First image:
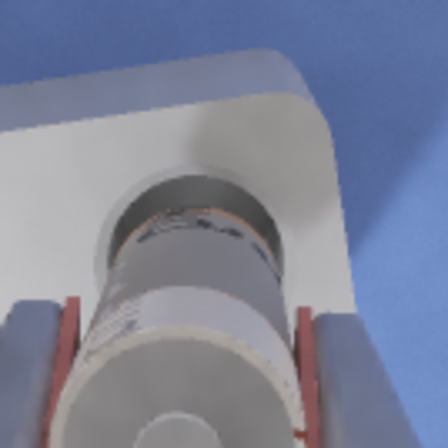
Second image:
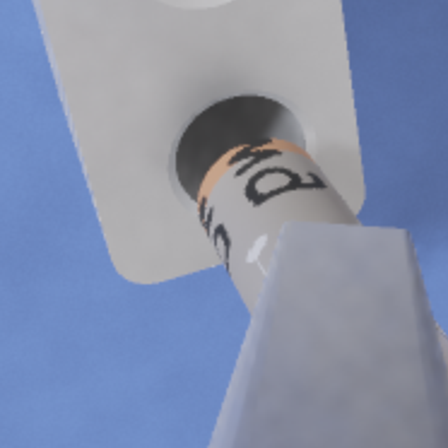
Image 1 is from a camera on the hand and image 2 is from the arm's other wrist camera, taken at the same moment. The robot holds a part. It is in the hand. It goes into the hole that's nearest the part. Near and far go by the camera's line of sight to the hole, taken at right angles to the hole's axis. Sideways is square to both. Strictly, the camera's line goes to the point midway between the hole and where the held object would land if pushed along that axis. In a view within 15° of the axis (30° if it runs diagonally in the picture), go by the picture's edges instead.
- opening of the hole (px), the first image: (196, 265)
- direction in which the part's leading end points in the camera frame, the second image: [-0.40, -0.47, 0.79]
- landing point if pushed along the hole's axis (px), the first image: (196, 270)
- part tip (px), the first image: (195, 291)
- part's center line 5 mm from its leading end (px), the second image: (269, 210)
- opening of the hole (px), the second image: (244, 160)
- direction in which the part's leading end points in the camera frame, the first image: [-0.02, -0.12, 0.99]
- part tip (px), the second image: (259, 195)
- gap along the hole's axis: 12.0 mm
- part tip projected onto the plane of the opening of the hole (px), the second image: (240, 160)
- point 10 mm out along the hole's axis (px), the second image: (259, 188)
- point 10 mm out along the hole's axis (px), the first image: (195, 283)
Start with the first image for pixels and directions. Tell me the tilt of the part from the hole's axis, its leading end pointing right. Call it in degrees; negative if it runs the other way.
1
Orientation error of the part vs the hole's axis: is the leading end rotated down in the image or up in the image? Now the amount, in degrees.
down, 2 deg
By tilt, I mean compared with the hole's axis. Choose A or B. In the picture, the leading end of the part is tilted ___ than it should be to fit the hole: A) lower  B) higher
A
